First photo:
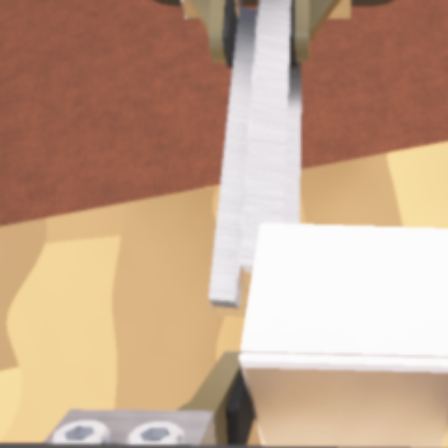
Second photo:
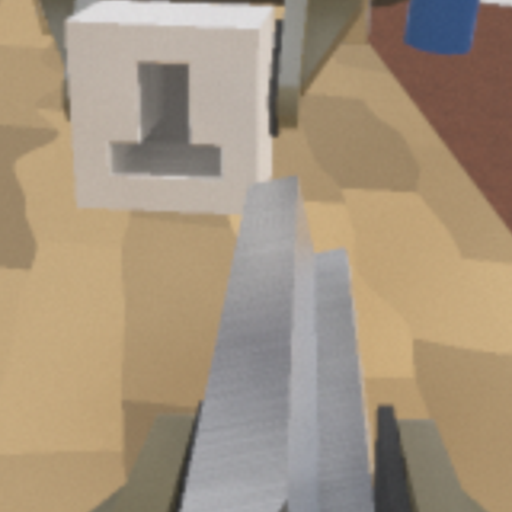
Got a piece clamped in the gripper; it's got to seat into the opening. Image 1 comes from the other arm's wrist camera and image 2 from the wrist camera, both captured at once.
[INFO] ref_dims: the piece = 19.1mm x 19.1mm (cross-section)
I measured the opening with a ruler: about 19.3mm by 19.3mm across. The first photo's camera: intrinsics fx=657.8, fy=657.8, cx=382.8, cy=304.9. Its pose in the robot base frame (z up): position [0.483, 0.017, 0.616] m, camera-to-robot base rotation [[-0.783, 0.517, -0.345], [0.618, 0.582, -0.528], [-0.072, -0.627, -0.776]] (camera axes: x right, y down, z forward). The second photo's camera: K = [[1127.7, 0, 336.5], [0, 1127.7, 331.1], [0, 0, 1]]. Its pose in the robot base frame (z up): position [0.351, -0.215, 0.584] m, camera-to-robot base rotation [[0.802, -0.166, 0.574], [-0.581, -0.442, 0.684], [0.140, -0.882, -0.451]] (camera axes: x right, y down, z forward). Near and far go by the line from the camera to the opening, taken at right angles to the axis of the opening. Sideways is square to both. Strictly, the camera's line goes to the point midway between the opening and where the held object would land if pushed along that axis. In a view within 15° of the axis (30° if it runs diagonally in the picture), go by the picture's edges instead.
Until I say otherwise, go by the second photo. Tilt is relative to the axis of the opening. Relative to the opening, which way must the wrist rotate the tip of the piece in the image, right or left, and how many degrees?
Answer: Right, 2.3 degrees
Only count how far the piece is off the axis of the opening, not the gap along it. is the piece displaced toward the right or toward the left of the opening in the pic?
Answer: toward the right
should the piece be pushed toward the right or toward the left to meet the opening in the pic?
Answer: toward the left
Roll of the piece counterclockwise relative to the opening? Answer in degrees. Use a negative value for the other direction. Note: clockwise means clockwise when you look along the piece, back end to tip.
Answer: 13.1
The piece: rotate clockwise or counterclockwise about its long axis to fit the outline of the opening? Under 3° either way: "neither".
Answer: Clockwise
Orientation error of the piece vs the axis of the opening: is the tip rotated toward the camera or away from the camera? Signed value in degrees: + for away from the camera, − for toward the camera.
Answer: 4.1
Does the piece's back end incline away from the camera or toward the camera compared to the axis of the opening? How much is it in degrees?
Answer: Toward, 4.1°
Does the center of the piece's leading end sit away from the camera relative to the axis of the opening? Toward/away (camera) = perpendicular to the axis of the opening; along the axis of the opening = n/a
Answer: Yes
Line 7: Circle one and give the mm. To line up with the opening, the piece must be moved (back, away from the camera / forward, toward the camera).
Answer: Forward, toward the camera, 5.3 mm
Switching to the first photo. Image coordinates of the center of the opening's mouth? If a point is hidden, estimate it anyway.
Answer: (357, 286)
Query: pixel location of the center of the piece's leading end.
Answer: (256, 296)
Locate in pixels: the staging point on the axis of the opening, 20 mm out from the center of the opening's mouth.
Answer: (360, 207)
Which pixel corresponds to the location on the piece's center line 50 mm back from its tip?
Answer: (265, 132)
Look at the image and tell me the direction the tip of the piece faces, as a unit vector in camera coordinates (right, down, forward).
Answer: [0.06, 0.84, -0.55]
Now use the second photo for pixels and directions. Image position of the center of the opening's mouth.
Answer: (164, 121)
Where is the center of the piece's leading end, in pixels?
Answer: (285, 233)
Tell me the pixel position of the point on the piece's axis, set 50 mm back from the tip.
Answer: (277, 343)
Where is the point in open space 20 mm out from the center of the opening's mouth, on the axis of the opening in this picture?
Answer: (140, 151)
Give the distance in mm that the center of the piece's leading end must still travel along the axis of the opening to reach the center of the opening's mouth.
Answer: 8.7 mm
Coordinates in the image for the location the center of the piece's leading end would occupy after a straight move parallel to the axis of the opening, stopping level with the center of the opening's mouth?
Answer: (289, 216)
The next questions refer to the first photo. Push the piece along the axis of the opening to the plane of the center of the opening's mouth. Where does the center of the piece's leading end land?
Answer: (250, 331)
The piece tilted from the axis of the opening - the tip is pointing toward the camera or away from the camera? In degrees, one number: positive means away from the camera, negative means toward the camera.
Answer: 2.3
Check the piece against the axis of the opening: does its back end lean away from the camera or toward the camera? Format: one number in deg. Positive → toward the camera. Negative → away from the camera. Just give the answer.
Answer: 2.3
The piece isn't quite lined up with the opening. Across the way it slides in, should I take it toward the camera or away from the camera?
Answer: toward
